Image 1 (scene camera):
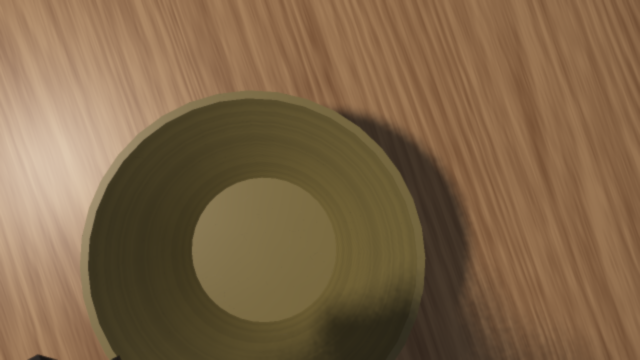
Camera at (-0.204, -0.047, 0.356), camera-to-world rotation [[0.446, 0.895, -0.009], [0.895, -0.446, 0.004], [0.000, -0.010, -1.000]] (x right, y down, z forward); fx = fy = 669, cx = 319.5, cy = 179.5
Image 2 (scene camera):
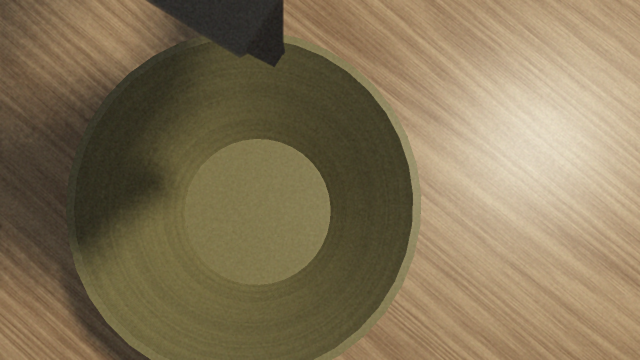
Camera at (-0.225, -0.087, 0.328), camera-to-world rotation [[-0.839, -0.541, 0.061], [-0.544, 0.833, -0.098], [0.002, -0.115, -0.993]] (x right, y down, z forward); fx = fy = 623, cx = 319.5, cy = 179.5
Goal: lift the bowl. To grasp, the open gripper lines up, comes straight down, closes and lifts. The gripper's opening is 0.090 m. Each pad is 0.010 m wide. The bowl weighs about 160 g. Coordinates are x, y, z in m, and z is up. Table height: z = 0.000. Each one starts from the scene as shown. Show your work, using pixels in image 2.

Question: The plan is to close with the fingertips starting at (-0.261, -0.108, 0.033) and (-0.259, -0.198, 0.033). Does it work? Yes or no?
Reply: Open fingertips: (406, 257) and (502, 97)
Their height above the table: 0.033 m
Way in: a finger hits the bowl at (405, 253).
Answer: No

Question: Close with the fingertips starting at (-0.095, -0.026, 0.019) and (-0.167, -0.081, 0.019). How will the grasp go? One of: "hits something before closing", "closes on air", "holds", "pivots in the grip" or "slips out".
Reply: Open fingertips: (31, 212) and (213, 198)
Their height above the table: 0.019 m
Way in: clear.
The fingers overlap it by 0.045 m from their tips.
Width at the pads: 0.029 m
Once gripped, the pads press on it about 15° from head-on.
Weight: about 160 g
Center of mass: (252, 207), 0.061 m horizontally from the middle of where it's gripped
That's more twist than the pads can resist.
Answer: pivots in the grip
